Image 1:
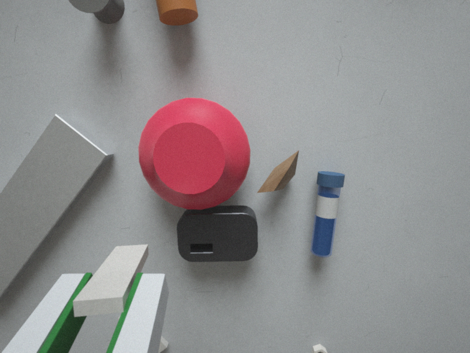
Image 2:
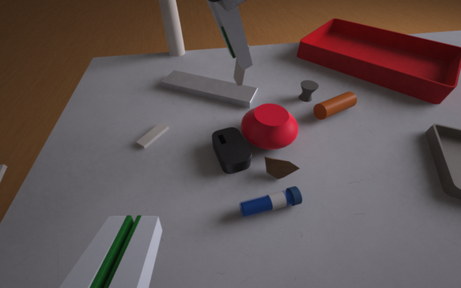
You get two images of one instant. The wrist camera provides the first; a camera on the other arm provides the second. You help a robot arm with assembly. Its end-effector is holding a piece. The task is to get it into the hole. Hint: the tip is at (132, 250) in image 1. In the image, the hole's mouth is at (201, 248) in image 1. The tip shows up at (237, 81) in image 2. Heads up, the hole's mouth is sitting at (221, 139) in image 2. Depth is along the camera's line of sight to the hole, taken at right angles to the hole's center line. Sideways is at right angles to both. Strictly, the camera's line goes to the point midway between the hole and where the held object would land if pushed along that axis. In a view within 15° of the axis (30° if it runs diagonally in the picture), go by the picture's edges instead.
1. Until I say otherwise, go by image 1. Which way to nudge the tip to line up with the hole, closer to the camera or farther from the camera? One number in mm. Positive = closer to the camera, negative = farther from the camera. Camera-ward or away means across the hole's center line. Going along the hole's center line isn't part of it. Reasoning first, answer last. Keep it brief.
Image 1: tip at (132, 250), hole at (201, 248)
Image 2: tip at (237, 81), hole at (221, 139)
Let g be the gap along the axis, d the offset away from image 1's camera, and s the offset to the right in image 1
s ≈ -29.7 mm
In image 1 it looks 8.7 mm out along the axis: 0.44 g + 0.88 d + 0.17 s = 8.7
In image 2 it looks 55.8 mm out along the axis: 0.68 g + 0.16 d - 0.71 s = 55.8
Solving: g = 53.7 mm, d = -11.2 mm
Answer: -11.2
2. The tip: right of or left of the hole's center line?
left
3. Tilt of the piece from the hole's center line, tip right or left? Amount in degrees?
left, 6°
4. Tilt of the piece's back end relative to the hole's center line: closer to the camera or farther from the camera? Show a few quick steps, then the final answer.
If it were straight, the piece would be seen about 33° from end-on
It's seen about 25° from end-on
Its back end leans 33 - 25 = 8° closer to the camera, so its tip points farther from the camera
Answer: closer
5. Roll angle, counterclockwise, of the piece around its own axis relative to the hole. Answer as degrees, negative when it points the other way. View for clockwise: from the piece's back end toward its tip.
-1
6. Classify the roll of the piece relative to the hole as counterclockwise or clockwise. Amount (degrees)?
clockwise, 1°
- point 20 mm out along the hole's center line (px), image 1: (196, 264)
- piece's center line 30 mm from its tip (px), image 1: (109, 288)
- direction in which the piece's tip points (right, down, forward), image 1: [-0.16, -0.13, 0.98]
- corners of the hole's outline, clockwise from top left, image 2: (217, 135), (222, 134), (226, 142), (221, 144)
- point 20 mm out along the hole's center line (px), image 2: (221, 125)
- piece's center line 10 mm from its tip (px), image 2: (239, 72)
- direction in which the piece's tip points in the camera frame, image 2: [-0.11, 0.56, 0.82]
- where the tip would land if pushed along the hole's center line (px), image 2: (236, 121)
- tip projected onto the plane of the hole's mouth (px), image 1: (166, 211)
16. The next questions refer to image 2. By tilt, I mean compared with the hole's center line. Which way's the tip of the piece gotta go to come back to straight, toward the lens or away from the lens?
Toward
